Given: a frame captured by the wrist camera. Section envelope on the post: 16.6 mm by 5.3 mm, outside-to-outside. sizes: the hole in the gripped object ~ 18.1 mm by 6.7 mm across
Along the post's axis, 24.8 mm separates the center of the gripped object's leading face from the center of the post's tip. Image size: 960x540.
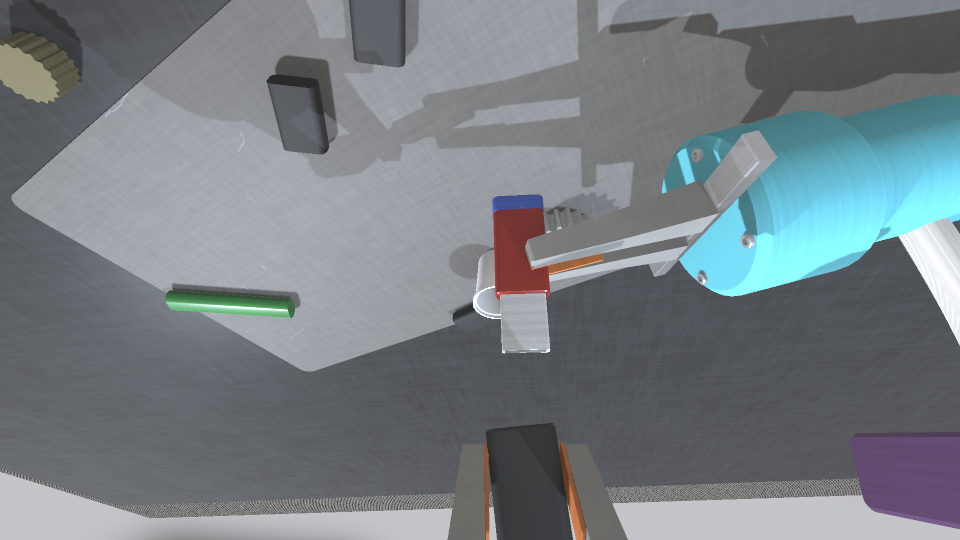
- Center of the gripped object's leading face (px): (520,427)
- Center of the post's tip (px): (525,351)
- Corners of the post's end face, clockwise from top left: (501,350), (550,349), (549,352), (502,353)
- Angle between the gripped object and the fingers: 52.6°
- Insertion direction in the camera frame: [-0.01, -0.92, 0.39]
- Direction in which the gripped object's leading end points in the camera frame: [-0.11, -0.94, 0.31]
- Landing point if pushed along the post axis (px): (516,349)
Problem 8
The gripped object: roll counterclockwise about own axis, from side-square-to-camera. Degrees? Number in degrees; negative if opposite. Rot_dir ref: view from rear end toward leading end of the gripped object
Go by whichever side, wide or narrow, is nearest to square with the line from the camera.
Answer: 3.1
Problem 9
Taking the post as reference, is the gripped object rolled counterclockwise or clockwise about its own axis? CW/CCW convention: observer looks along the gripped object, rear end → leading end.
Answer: Counterclockwise
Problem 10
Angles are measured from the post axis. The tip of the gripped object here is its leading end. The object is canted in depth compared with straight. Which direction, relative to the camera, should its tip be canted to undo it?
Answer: Away from the camera
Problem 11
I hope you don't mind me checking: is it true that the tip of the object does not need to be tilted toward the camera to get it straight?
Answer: Yes
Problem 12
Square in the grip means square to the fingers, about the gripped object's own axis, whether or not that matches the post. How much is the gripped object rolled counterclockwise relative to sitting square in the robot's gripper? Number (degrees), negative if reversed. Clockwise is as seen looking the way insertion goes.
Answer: 7.2
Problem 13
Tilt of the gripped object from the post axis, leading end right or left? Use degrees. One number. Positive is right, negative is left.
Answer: -5.0
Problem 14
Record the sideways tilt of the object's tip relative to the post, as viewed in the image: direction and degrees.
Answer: Left, 5.0°
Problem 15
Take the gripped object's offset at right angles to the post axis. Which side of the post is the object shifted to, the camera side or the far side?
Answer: The camera side, 3.9 mm.
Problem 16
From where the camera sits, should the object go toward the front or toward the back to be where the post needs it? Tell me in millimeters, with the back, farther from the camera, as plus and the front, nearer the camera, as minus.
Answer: +3.9 mm
